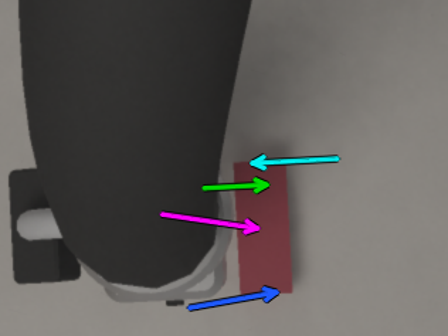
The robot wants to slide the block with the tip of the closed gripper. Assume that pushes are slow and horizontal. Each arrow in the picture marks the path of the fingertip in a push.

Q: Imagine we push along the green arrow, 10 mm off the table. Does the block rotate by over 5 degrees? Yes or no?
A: Yes

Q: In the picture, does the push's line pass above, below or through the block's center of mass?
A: Above it

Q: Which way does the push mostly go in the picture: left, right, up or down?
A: right

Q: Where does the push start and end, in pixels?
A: From (204, 188) to (266, 184)
